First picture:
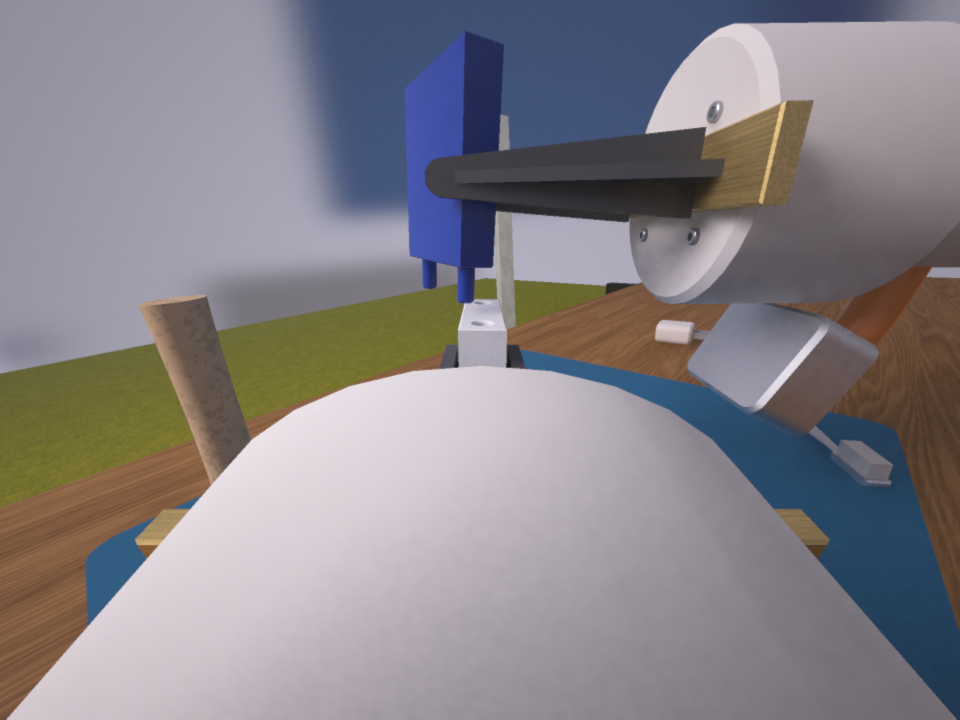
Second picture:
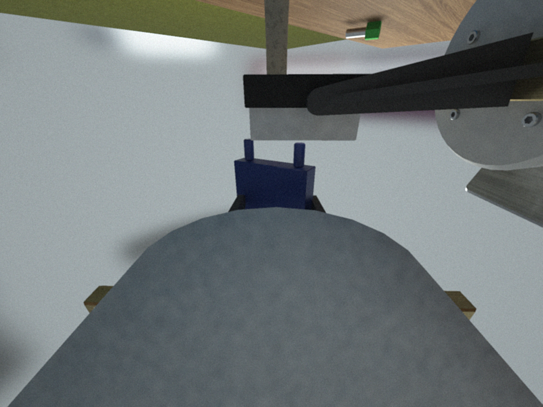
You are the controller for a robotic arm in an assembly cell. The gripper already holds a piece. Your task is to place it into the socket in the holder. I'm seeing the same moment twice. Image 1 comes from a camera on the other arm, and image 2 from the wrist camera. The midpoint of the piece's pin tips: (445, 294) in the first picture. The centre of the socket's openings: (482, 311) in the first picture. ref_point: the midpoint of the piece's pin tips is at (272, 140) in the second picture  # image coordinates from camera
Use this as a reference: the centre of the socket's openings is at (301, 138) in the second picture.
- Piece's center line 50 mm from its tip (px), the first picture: (446, 137)
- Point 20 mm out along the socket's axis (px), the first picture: (482, 248)
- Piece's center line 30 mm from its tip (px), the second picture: (272, 193)
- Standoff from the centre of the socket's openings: 3.5 mm
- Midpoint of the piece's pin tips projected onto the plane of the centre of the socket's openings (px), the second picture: (272, 134)
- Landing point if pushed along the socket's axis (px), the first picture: (446, 303)
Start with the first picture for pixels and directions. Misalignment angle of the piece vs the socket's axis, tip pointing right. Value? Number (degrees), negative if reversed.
-2.3
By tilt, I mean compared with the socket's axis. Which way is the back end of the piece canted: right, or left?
It's canted right.
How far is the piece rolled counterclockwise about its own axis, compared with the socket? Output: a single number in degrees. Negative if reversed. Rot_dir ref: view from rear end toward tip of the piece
29.9
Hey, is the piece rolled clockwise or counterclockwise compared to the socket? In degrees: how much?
Counterclockwise, 29.9°
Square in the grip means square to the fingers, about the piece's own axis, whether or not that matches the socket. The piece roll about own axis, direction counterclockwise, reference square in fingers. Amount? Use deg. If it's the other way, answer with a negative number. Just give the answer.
29.9
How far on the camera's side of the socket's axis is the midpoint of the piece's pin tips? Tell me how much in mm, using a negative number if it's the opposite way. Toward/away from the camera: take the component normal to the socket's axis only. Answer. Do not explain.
-14.3
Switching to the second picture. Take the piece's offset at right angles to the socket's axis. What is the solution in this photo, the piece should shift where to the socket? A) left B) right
B
